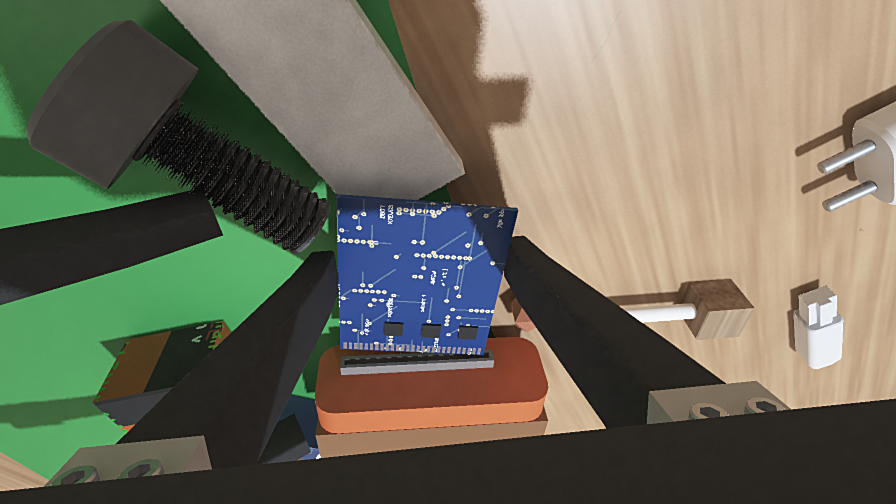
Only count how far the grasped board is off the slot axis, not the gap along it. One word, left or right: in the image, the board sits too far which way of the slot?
left
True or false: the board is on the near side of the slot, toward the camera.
False
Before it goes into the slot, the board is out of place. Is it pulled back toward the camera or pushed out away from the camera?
Pushed out
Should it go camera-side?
Yes.
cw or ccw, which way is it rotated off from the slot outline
cw
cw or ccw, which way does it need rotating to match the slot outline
ccw
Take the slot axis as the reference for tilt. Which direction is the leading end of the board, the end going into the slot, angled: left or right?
left
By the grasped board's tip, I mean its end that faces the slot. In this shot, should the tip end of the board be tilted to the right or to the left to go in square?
It should be tilted to the right.
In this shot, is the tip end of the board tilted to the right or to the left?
It's tilted to the left.
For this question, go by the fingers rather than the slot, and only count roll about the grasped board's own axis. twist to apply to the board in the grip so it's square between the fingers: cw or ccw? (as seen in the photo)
ccw
